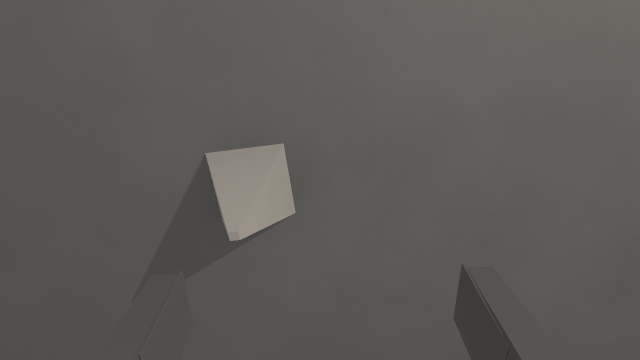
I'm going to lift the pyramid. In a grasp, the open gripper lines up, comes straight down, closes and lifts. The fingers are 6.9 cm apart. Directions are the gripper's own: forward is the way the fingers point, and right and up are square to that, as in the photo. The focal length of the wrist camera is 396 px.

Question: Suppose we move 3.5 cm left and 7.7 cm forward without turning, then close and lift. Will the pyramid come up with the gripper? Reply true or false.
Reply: false

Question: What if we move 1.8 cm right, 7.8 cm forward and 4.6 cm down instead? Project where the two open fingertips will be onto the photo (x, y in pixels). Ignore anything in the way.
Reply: [288, 263] and [431, 259]

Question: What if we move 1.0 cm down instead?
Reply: [194, 328] and [452, 322]

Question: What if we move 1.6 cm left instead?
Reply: [124, 300] and [393, 293]

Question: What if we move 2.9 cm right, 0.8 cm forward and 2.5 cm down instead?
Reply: [305, 344] and [534, 338]
